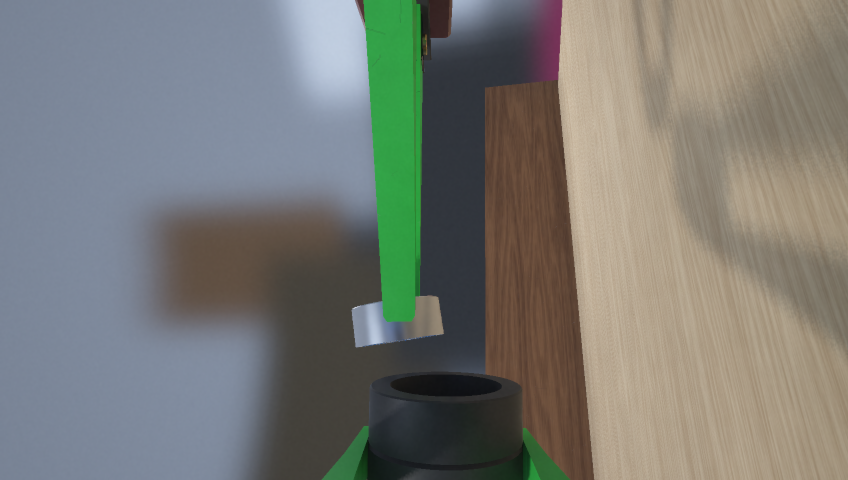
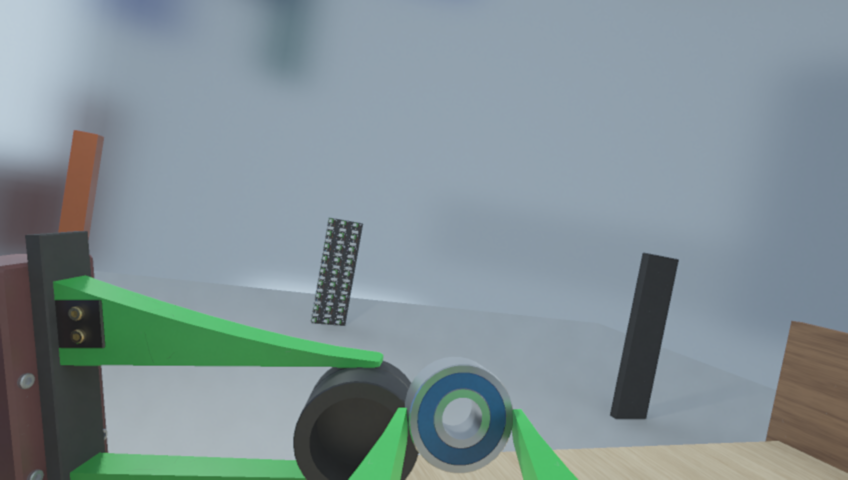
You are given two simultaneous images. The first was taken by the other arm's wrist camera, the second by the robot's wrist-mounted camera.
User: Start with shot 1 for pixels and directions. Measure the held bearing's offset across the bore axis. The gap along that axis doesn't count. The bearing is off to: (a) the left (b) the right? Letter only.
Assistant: a
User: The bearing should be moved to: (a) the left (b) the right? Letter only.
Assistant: b
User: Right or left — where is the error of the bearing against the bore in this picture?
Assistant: Left
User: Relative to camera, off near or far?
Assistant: Far
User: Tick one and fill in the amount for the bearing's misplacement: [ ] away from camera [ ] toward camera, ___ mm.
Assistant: Away from camera, 30.1 mm
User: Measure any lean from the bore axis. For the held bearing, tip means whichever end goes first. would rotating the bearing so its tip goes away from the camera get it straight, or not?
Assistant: yes
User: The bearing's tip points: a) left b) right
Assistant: b
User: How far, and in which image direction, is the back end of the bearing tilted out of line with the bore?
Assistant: 9° to the left
